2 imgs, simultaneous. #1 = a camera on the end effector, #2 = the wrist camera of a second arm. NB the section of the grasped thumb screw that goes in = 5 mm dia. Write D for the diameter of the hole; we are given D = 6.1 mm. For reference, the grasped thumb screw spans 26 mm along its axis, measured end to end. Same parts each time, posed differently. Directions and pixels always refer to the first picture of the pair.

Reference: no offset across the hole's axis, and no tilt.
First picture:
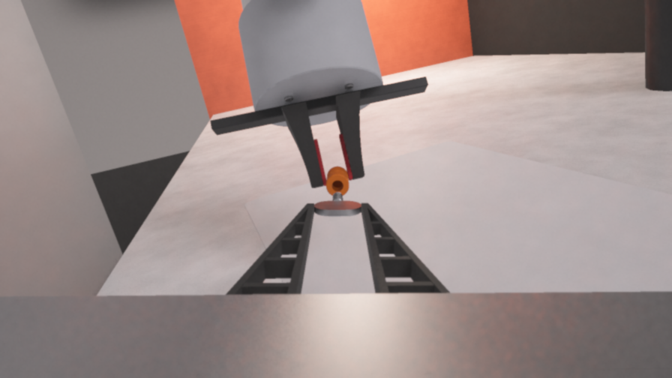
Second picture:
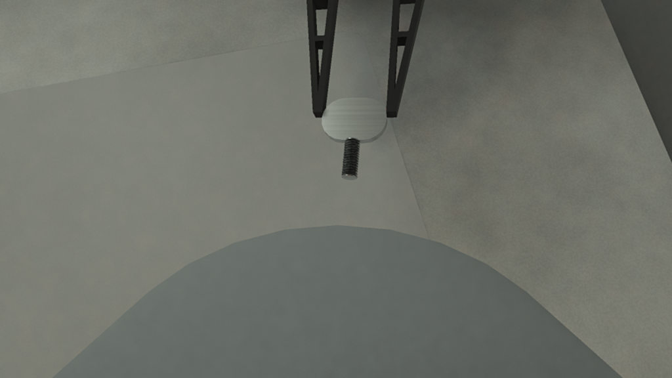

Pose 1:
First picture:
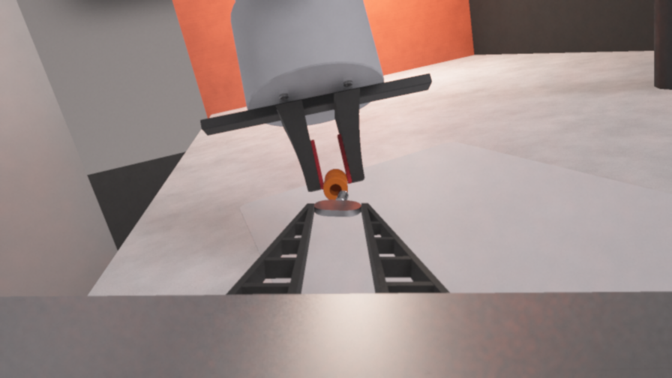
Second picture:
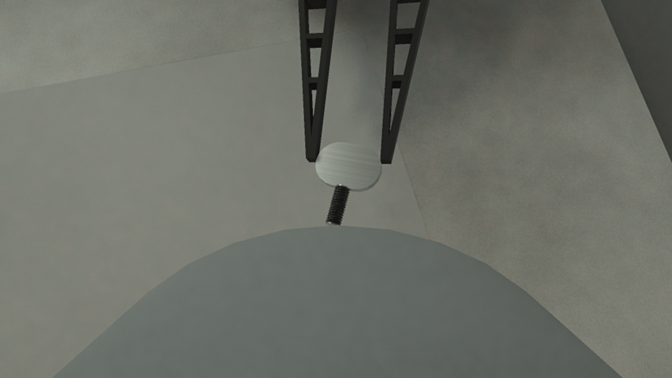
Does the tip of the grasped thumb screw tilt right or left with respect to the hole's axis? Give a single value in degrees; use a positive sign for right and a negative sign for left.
9

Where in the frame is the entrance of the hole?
(335, 189)

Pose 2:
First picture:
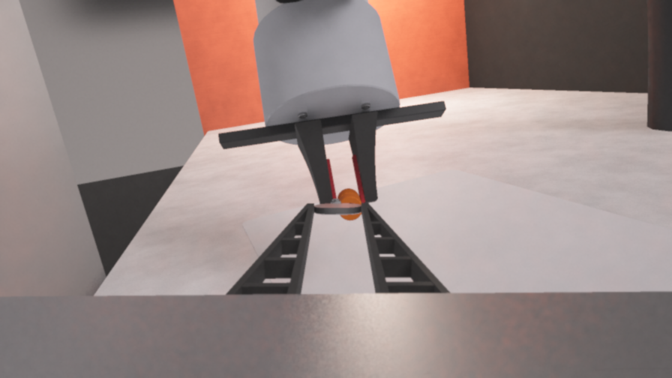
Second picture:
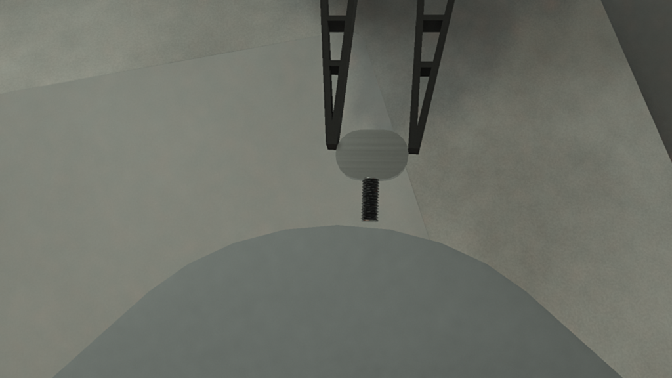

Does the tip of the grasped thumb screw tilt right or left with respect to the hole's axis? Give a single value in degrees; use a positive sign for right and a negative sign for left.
-2

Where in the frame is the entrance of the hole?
(350, 208)

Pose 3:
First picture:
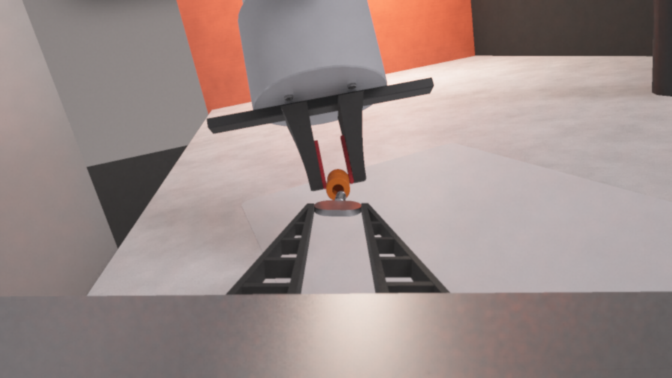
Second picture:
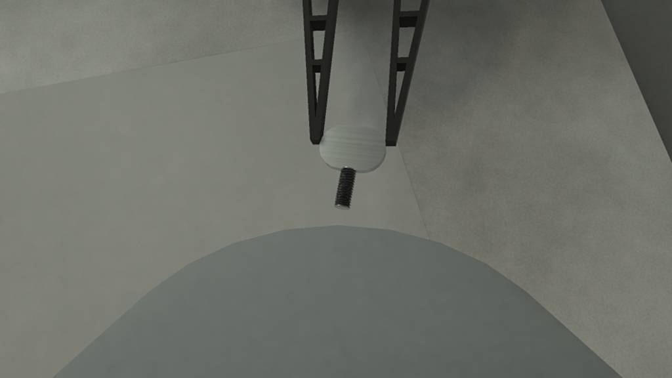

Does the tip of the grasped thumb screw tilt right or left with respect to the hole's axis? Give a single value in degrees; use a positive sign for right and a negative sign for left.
5

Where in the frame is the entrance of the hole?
(338, 189)

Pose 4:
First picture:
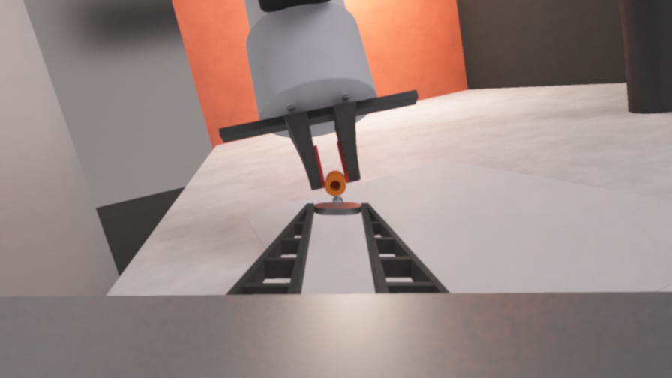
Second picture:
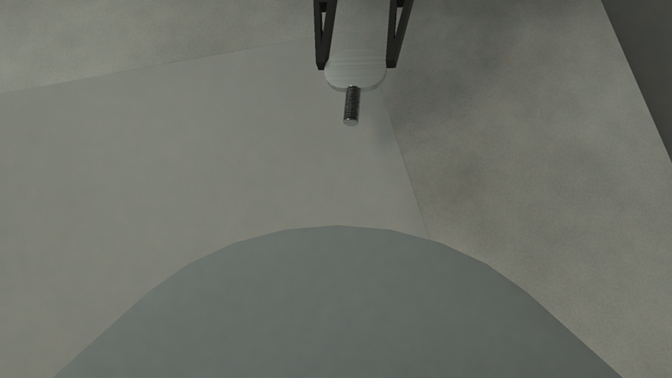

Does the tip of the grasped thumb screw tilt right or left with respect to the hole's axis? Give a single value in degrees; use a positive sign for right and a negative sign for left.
0

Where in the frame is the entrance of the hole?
(335, 185)

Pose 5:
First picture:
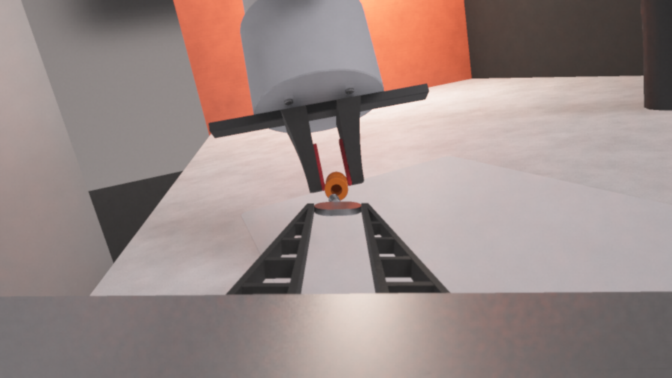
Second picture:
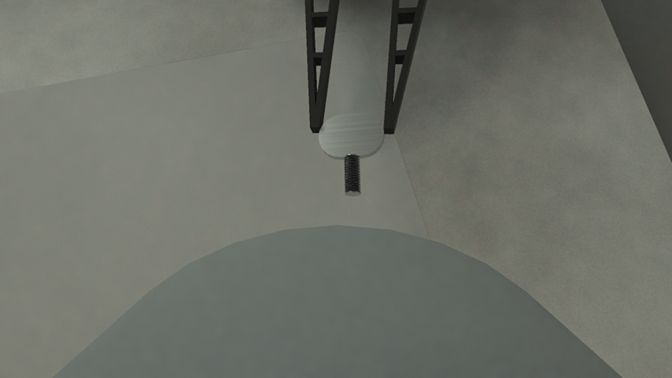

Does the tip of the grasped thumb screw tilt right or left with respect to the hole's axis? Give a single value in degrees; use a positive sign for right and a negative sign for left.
-6

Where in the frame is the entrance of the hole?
(336, 189)
